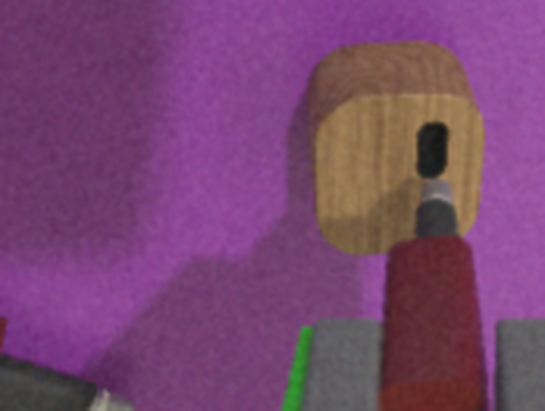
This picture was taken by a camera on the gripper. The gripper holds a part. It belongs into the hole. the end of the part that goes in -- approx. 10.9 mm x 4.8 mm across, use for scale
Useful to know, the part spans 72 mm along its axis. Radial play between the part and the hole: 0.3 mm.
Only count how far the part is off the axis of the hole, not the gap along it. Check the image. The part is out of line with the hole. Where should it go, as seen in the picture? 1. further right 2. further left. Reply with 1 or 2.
1
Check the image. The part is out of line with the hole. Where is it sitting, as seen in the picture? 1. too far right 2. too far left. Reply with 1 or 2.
2
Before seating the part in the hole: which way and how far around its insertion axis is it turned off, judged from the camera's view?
counterclockwise 9°
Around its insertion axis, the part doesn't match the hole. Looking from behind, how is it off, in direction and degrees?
Counter-clockwise by 9°
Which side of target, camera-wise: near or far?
Far.
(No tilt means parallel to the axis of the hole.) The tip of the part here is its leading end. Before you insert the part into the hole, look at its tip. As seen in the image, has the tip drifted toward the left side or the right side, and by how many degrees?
The right side, 8 degrees
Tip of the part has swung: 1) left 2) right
2
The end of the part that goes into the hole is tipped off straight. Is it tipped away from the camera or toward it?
away
